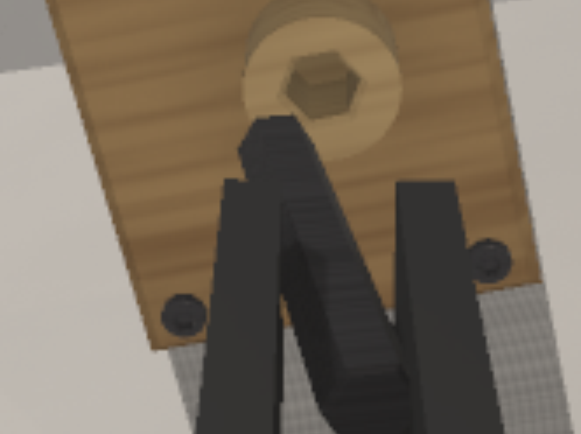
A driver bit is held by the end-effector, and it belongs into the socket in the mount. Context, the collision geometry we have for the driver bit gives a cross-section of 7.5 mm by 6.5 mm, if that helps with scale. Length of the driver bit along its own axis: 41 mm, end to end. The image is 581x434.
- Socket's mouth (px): (322, 90)
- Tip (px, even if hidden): (274, 144)
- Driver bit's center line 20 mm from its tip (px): (314, 251)
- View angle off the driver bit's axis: 27.9°
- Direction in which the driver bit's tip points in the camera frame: [-0.16, -0.31, 0.94]
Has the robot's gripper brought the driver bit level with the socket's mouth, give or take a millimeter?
No
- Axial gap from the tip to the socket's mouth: 8 mm
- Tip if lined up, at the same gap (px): (322, 124)
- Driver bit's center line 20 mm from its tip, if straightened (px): (269, 259)
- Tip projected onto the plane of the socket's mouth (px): (276, 109)
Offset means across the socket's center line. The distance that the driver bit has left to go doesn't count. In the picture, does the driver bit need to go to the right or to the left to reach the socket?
It needs to go to the right.
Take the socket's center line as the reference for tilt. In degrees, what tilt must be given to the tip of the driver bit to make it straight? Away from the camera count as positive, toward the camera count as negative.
-1.7°
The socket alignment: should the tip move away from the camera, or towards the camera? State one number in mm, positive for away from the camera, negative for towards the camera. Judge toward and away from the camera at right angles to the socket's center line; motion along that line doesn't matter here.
-2
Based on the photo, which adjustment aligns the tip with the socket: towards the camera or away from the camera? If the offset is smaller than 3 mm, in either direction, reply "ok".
ok
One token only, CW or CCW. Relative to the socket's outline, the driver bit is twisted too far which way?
CW
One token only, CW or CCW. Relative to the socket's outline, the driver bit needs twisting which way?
CCW
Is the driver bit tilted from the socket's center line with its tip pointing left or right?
Left
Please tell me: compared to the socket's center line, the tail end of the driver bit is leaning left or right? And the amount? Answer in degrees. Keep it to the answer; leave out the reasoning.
Right, 10.7°
